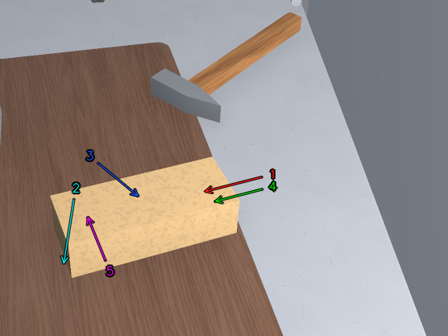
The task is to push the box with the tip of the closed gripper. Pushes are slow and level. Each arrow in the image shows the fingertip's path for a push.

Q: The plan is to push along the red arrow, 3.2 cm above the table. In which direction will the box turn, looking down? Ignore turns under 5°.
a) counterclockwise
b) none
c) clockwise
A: b
